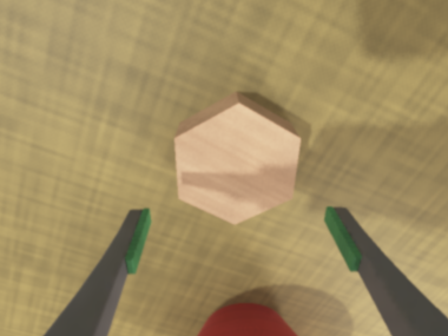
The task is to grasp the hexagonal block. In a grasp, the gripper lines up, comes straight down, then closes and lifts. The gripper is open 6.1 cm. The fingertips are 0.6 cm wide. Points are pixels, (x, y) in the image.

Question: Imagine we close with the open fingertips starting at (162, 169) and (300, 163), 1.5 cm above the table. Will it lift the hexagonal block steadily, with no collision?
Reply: Yes.
